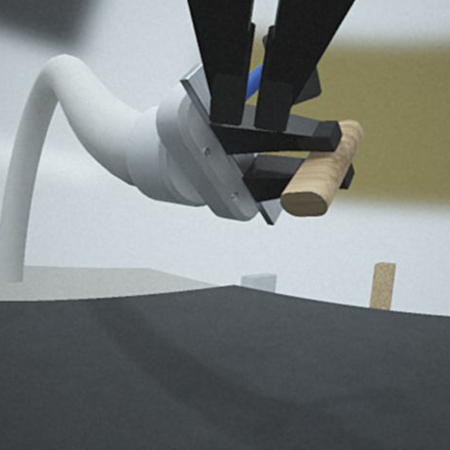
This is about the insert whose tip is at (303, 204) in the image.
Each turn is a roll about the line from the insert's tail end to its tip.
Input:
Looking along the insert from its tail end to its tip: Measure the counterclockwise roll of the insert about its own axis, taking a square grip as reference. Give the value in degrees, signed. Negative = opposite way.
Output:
-6

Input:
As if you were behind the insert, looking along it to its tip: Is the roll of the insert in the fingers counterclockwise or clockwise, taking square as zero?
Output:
Clockwise

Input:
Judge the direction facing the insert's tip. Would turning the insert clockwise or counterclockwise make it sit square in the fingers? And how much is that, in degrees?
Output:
Clockwise, 6 deg

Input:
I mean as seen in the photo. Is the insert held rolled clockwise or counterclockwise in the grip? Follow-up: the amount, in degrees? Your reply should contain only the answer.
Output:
Counterclockwise, 6 deg
